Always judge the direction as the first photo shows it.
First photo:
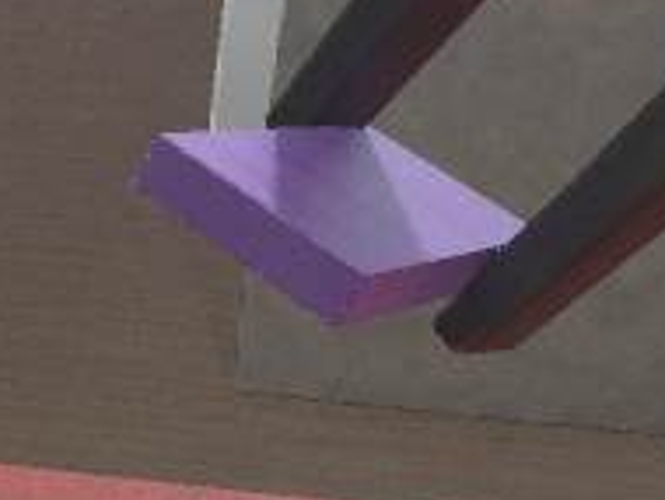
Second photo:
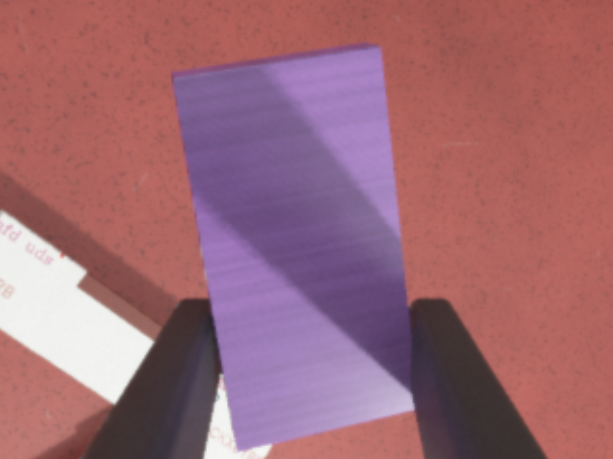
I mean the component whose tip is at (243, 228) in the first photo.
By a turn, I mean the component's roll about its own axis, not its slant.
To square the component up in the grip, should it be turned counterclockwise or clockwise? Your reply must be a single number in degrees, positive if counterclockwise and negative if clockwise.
-12.7
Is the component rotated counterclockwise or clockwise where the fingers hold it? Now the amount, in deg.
12.7° counterclockwise
